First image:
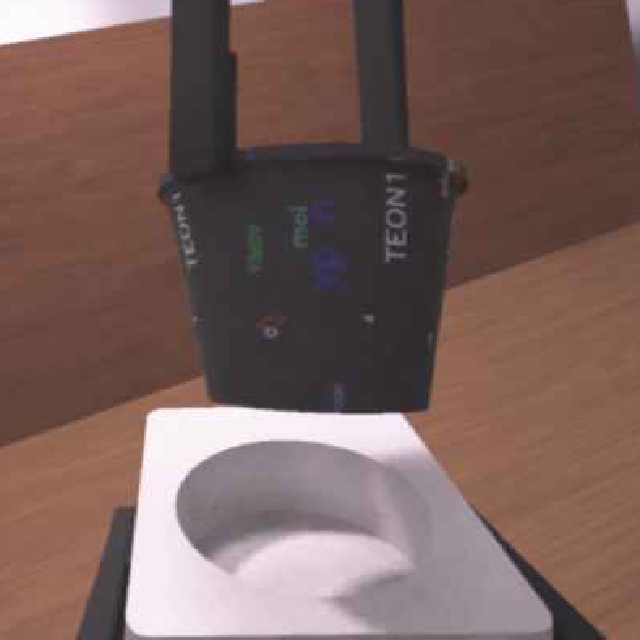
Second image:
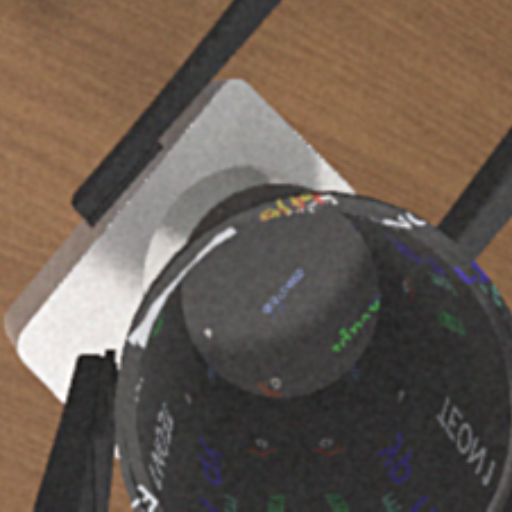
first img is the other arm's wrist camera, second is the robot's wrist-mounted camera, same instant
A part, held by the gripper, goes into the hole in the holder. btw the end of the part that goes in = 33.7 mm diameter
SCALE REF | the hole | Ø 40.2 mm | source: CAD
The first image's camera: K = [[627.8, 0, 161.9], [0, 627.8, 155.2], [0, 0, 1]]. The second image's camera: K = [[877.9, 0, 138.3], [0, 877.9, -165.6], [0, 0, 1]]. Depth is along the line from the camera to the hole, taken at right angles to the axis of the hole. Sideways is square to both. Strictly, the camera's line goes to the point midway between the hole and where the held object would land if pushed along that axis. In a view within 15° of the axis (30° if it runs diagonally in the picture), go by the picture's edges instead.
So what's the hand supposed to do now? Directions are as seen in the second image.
Tilt the part's back end 17° up in the image and 9° farther from the camera, pivoting on its leading end. Shift the part 2.6 mm farther from the camera. Then guide it straight in.
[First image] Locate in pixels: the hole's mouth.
(299,502)
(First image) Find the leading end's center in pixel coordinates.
(314,402)
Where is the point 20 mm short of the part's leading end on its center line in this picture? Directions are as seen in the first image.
(308,275)
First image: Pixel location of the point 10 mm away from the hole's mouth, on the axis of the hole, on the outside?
(297,442)
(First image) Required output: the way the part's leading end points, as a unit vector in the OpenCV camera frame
[-0.02, 0.96, -0.28]
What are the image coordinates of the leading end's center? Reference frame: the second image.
(279,290)
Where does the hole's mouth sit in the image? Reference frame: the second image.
(251,286)
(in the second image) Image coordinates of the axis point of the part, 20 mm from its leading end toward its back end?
(303,352)
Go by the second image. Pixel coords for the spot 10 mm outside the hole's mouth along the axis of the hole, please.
(273,296)
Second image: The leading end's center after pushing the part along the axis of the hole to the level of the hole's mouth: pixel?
(240,273)
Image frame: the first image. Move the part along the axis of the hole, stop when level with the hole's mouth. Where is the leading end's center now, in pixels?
(317,503)
